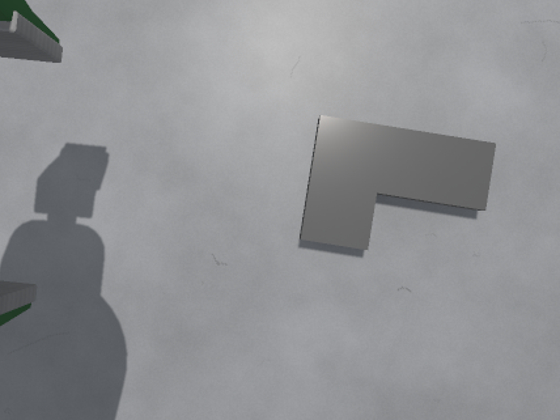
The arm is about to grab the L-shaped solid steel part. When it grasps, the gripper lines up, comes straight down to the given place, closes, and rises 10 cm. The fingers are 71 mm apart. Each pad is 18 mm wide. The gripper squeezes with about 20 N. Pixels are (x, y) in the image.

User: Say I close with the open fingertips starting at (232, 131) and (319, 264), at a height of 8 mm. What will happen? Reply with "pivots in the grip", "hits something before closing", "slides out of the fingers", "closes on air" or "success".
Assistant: slides out of the fingers
